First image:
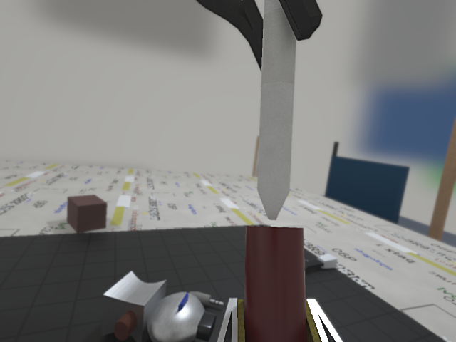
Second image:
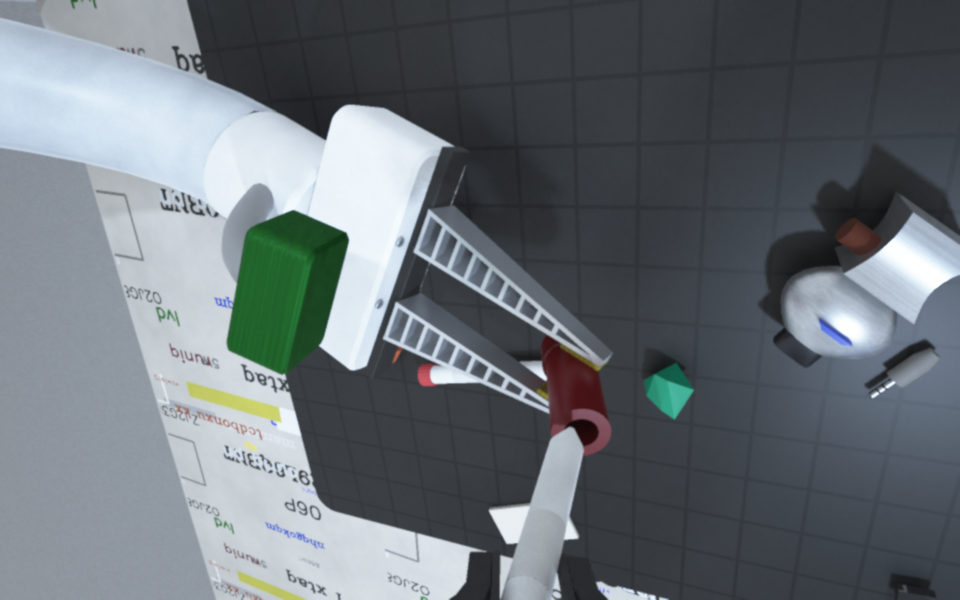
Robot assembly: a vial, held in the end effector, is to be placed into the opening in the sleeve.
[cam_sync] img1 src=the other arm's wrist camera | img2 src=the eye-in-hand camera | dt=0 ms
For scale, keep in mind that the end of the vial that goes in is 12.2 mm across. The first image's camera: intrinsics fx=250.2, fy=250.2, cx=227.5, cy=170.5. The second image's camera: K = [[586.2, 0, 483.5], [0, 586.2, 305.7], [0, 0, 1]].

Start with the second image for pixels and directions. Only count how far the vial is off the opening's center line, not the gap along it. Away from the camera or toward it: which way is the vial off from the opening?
toward

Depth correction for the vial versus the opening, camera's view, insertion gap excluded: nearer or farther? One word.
farther

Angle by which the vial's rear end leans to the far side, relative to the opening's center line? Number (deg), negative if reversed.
-7

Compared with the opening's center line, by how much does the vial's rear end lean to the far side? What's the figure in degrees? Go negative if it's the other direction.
-7
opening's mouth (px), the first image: (274, 226)
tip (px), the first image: (272, 219)
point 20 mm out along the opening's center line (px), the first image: (273, 177)
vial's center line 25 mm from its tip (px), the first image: (274, 153)
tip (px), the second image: (570, 430)
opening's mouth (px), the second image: (581, 433)
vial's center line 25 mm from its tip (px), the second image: (559, 472)
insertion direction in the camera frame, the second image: [0.05, -0.46, 0.88]
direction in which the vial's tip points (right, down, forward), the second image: [0.28, -0.37, 0.88]
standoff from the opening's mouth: 2.8 mm
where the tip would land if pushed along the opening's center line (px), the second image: (570, 425)
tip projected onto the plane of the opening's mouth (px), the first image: (272, 226)

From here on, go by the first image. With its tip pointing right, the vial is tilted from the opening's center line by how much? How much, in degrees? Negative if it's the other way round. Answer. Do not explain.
-3

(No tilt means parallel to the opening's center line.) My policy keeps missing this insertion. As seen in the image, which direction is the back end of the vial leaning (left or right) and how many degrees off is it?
Right, 3 degrees
